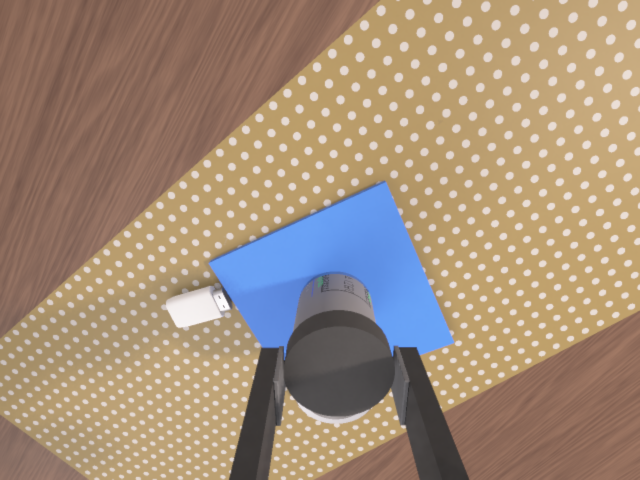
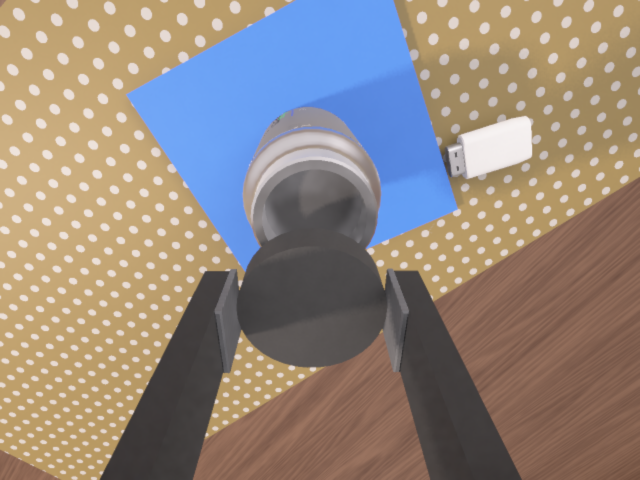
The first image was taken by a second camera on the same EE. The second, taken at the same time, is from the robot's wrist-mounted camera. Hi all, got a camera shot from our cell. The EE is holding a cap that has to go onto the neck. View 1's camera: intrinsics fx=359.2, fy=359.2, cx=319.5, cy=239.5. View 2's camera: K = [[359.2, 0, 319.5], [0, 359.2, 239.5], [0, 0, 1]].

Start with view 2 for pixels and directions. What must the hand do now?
Swing the cap's tail end 2 deg right, pivoting on its leading end. Shift the cap 0.003 m right and 0.023 m toward the camera. Then guide it straight on.
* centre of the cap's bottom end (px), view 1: (337, 354)
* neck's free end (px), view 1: (335, 393)
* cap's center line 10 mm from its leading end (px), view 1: (338, 370)
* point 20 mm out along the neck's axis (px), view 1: (335, 430)
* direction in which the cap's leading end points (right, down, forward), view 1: [0.00, -0.35, 0.94]
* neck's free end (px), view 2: (315, 220)
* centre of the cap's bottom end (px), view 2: (312, 289)
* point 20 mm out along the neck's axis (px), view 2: (318, 252)
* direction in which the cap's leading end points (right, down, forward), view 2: [-0.02, -0.45, 0.89]
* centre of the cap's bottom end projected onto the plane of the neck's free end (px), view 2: (311, 285)
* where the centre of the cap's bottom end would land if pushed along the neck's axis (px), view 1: (337, 351)
